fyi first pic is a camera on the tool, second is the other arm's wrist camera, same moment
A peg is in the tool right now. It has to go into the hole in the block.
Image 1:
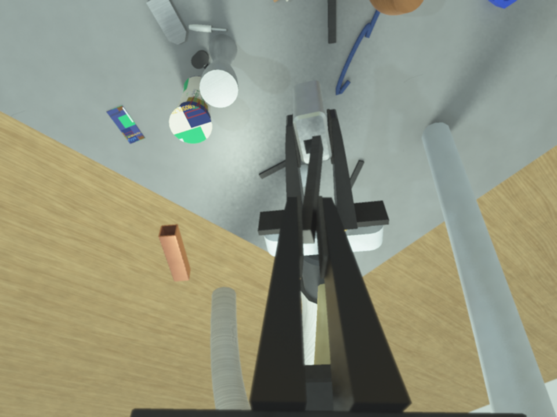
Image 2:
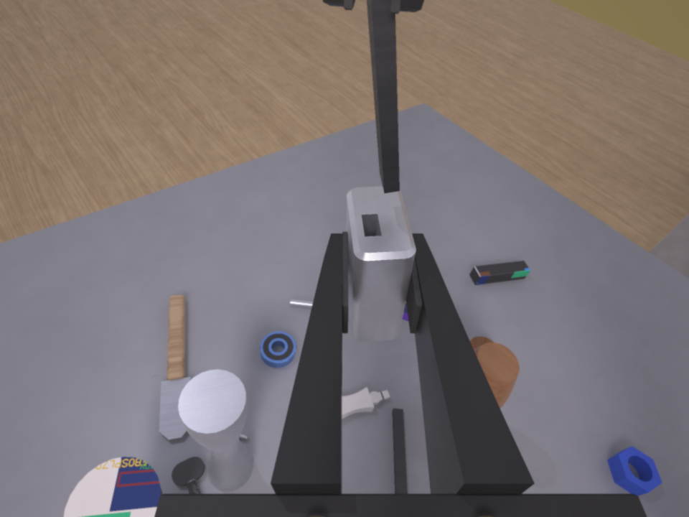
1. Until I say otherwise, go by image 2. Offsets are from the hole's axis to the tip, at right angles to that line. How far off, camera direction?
9 mm too far from the camera.
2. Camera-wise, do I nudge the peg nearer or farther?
nearer
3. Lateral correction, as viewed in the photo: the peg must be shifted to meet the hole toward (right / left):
Left
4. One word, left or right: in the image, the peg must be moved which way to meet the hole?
left
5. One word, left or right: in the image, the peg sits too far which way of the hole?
right
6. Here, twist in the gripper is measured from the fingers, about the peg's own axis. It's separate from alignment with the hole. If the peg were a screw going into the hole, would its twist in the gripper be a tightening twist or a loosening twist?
It would be a loosening twist of 14.4 degrees.
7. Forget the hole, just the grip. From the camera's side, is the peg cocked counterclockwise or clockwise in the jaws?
counterclockwise
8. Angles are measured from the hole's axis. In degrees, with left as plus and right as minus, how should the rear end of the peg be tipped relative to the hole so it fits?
-6.8°
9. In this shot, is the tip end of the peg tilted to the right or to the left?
It's tilted to the right.
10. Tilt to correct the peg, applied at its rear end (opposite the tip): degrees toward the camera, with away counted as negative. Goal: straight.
-5.1°
